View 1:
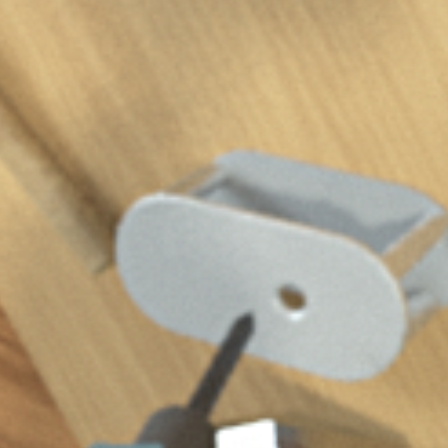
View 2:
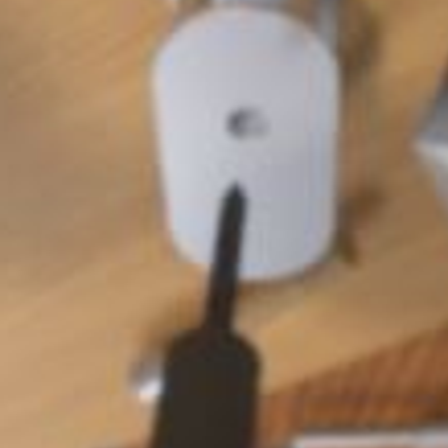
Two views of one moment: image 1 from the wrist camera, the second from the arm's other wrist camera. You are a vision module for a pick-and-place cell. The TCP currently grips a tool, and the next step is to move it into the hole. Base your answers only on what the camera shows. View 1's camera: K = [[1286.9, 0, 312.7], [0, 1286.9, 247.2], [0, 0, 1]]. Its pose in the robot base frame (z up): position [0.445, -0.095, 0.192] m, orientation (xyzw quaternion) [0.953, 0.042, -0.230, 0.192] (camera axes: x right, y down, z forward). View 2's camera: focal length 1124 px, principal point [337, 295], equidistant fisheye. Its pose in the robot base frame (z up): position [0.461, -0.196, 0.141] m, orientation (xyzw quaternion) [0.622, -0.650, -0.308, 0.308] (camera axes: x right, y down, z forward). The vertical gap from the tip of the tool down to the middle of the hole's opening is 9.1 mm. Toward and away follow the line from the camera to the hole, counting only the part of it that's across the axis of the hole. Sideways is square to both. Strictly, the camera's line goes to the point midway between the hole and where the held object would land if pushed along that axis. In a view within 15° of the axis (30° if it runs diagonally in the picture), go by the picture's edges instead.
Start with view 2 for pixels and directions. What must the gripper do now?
Tilt the tool's back end 2.1 degrees to the right and 16.0 degrees away from the viewer, pivoting on its tip. Move the tool 1 mm to the right and 2 mm toward the viewer. Then guide it straight in.
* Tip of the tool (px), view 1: [251, 311]
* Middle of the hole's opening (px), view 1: [289, 299]
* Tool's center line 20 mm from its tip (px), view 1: [218, 372]
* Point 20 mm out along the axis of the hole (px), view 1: [226, 351]
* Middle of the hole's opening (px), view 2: [248, 124]
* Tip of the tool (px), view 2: [237, 181]
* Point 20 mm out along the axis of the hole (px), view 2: [242, 233]
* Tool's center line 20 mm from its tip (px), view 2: [225, 265]
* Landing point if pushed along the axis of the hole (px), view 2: [239, 134]
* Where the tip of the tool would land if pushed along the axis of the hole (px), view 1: [279, 290]
